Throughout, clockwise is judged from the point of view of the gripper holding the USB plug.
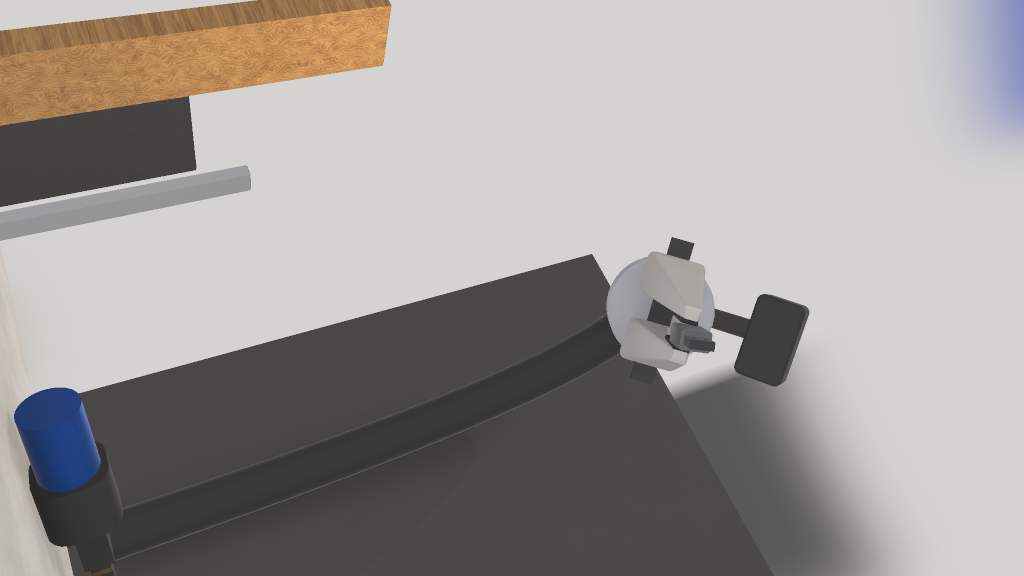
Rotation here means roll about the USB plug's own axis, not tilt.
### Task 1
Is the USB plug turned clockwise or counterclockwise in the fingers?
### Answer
clockwise
